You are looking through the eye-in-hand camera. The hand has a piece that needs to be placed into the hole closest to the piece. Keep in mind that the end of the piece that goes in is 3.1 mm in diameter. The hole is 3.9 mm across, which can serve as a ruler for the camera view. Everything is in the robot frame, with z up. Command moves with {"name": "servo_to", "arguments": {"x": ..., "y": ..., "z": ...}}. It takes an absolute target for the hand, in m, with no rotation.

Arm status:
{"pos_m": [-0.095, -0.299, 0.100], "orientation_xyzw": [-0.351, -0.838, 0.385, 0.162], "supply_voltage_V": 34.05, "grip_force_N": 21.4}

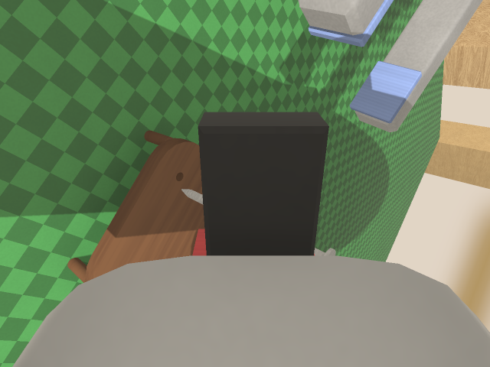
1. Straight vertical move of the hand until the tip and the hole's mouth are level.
{"name": "servo_to", "arguments": {"x": -0.095, "y": -0.299, "z": 0.092}}
